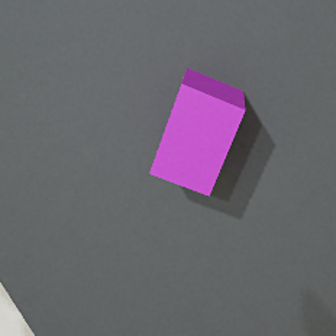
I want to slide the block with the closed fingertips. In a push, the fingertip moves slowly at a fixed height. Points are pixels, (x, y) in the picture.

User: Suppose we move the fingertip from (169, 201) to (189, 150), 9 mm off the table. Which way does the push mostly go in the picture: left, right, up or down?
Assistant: up

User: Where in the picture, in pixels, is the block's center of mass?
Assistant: (198, 130)

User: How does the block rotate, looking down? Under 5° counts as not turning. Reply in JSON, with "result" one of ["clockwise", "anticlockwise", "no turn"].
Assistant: {"result": "no turn"}
